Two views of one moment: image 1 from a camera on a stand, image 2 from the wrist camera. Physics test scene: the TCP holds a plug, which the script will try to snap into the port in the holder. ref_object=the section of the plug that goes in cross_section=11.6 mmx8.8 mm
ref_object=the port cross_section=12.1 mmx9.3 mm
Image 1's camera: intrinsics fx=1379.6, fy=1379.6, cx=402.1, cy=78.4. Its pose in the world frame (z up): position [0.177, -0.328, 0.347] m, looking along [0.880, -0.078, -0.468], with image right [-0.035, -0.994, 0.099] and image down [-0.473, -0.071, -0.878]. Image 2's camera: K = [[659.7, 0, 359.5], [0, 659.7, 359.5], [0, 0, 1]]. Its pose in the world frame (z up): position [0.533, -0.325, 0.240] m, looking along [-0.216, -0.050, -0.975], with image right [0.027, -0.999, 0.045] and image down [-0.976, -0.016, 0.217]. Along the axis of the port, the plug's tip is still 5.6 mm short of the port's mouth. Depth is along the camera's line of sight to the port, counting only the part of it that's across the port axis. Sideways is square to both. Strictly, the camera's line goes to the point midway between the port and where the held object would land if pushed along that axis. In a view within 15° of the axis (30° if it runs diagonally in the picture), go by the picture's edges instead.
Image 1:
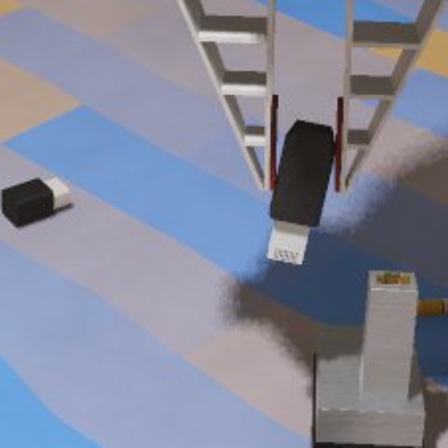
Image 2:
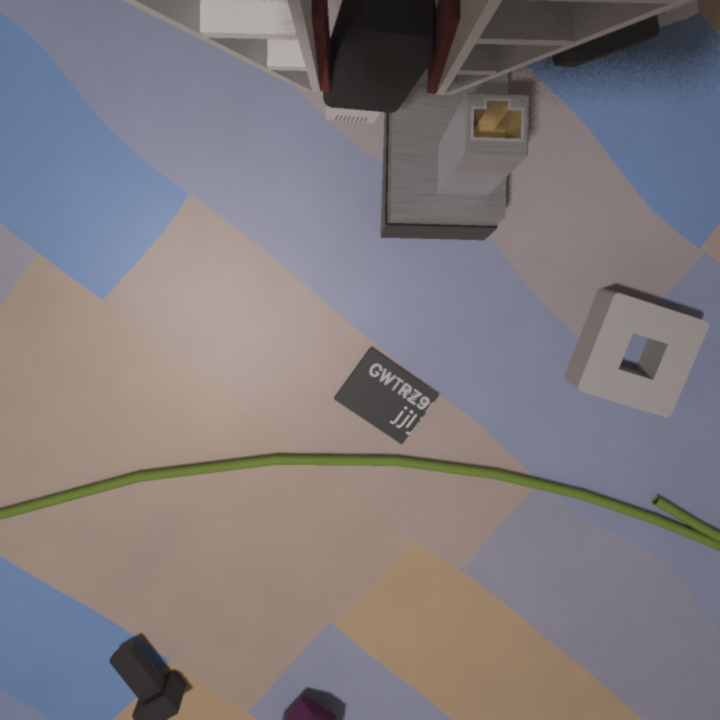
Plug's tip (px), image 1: [284, 257]
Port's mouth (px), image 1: [393, 280]
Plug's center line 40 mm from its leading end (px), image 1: [309, 147]
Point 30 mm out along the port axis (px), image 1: [401, 197]
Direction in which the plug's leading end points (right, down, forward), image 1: [-0.23, 0.94, 0.27]
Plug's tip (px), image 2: [349, 108]
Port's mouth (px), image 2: [497, 123]
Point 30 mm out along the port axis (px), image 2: [535, 73]
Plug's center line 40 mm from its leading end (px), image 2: [388, 28]
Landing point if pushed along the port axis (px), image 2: [348, 116]
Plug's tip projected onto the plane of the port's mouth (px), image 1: [283, 272]
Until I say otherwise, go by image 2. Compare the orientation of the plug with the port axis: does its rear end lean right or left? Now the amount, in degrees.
Right, 8°
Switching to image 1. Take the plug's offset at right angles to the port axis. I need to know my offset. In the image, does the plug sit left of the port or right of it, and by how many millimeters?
Left of it, 37.3 mm
